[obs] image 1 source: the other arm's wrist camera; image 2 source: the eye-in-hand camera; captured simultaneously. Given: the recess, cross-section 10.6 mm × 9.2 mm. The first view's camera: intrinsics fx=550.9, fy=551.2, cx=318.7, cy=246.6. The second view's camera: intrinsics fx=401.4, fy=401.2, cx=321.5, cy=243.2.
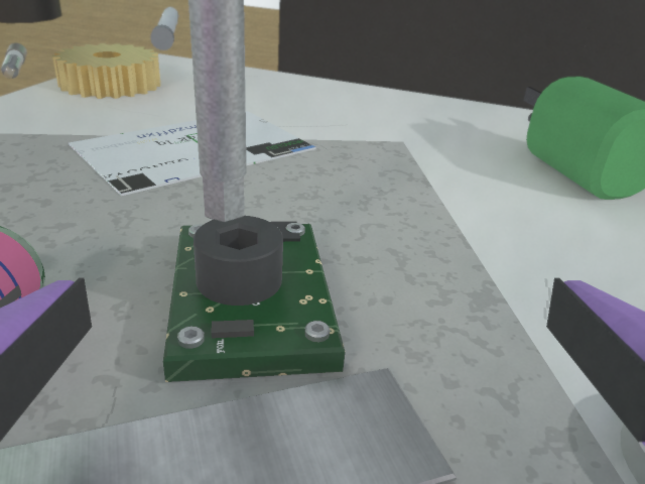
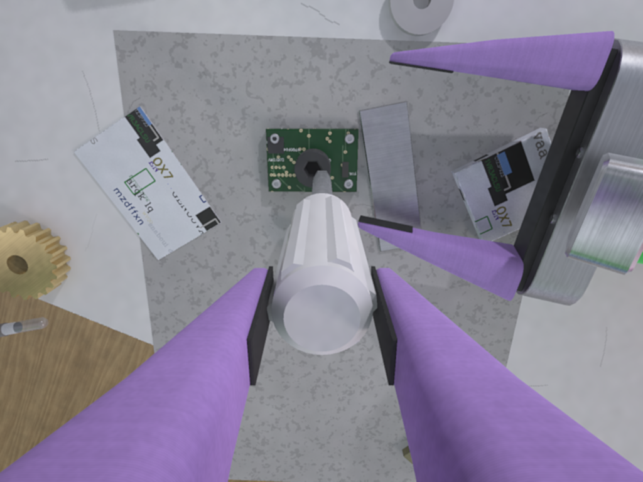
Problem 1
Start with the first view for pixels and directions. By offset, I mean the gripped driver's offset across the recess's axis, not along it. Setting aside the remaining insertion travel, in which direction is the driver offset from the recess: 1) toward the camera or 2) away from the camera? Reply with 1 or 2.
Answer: 1
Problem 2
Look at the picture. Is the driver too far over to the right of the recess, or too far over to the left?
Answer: left
